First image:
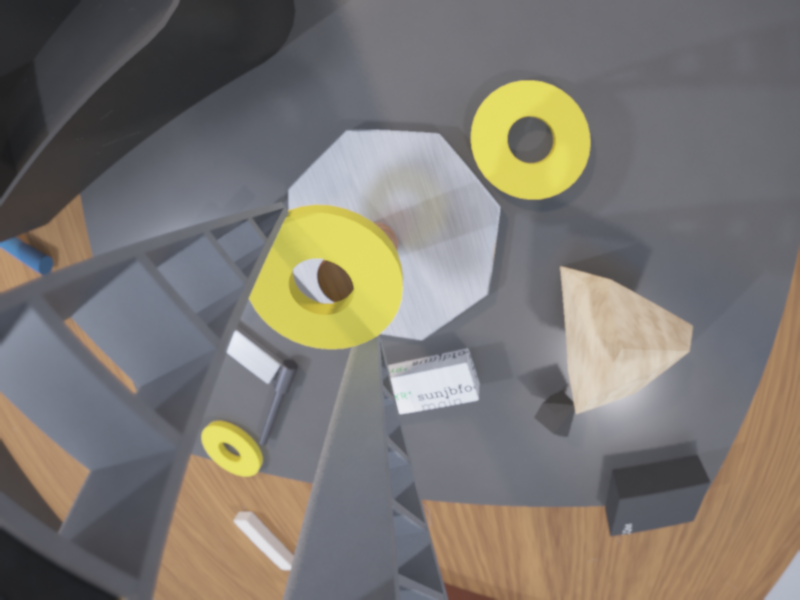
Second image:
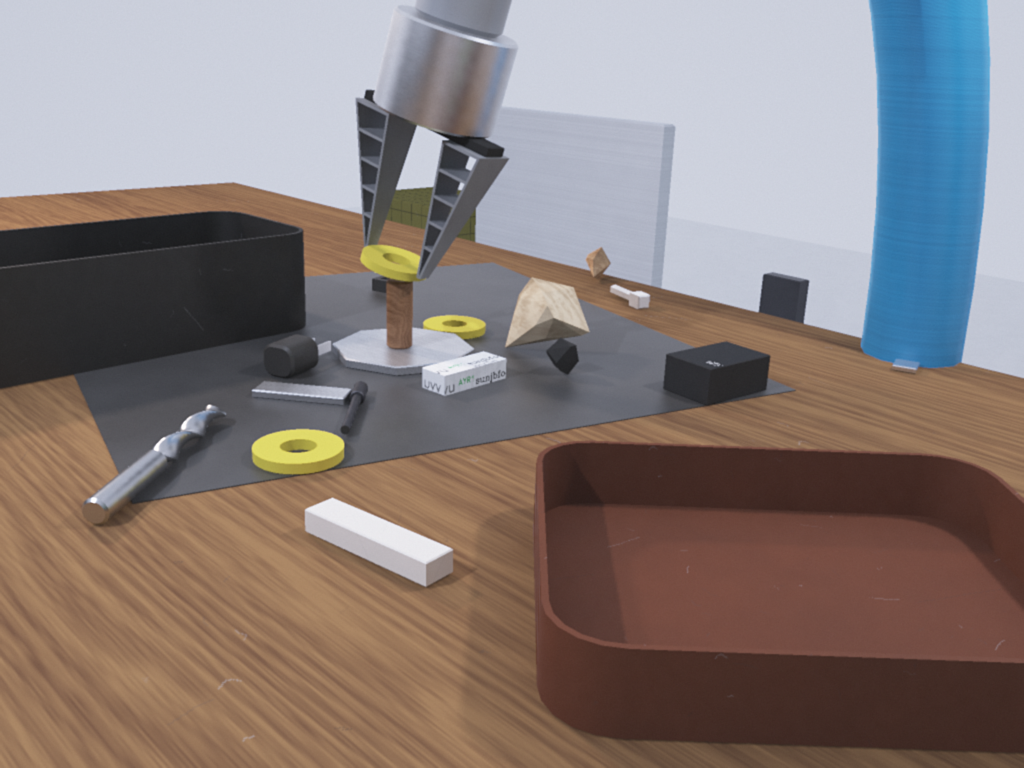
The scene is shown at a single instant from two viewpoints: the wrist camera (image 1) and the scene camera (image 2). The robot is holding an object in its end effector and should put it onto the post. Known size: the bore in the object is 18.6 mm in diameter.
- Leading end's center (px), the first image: (324,276)
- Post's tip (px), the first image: (340,281)
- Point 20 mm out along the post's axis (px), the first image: (315,308)
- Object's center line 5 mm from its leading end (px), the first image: (321,286)
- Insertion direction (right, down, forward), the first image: [0.20, -0.39, 0.90]
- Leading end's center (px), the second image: (394,267)
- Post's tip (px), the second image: (399,279)
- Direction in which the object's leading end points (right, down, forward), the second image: [-0.29, 0.87, 0.41]
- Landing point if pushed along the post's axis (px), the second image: (394,278)
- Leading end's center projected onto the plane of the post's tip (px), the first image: (333,268)
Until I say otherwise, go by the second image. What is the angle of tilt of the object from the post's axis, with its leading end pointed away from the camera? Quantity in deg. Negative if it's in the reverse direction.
+7.9
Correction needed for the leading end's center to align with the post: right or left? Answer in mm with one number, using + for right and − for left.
+3.4
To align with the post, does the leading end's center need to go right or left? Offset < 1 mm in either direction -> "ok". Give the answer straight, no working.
Right
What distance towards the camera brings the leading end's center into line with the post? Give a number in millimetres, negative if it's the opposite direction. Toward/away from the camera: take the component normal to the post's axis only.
+3.1
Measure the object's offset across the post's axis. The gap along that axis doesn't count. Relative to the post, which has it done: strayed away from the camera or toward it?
away
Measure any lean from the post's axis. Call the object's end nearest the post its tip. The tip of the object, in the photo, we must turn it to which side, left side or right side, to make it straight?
right
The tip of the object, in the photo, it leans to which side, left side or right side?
left
